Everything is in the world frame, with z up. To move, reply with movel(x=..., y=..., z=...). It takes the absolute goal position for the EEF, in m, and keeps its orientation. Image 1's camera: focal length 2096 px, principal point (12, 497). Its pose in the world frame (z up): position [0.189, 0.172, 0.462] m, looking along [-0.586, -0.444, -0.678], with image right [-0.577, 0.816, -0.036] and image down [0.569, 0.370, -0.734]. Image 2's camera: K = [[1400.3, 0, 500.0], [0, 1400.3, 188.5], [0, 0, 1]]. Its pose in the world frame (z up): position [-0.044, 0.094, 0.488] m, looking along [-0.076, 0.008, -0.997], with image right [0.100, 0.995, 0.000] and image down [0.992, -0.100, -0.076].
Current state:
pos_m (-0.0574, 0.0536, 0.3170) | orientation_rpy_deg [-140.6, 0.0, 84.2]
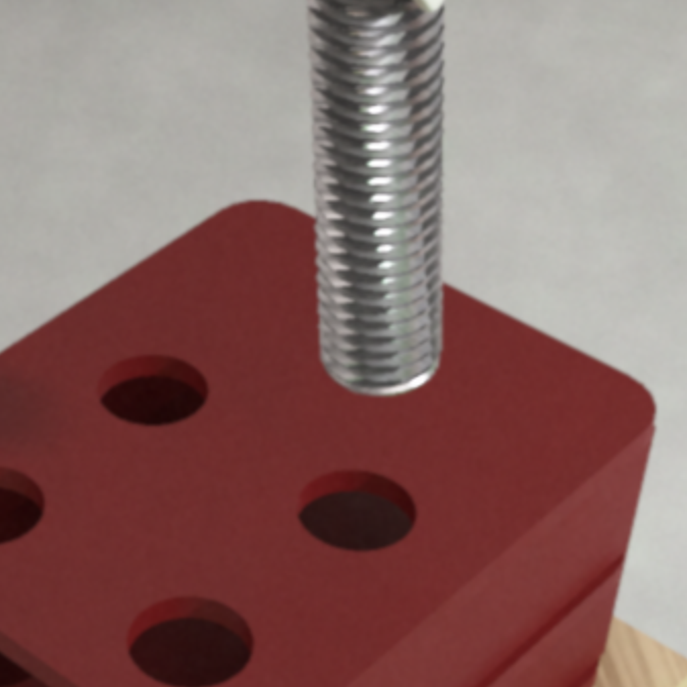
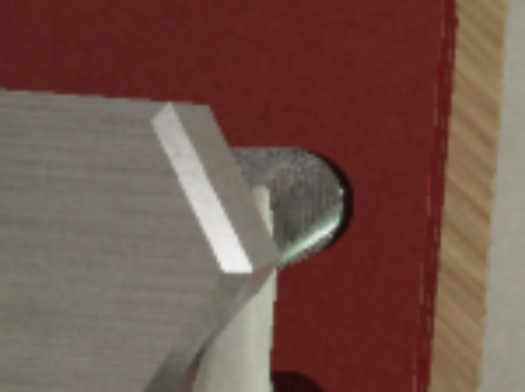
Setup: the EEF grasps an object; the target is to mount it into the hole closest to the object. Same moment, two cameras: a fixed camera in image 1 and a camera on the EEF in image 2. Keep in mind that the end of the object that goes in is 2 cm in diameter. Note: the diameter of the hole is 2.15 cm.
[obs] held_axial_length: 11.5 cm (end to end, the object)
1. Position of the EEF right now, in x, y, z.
(-0.0574, 0.0536, 0.3170)
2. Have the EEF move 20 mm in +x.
movel(x=-0.0374, y=0.0536, z=0.3170)
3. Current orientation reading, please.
[-140.6, 0.0, 84.2]
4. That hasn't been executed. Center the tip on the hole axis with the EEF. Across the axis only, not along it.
movel(x=-0.0603, y=0.0506, z=0.3170)
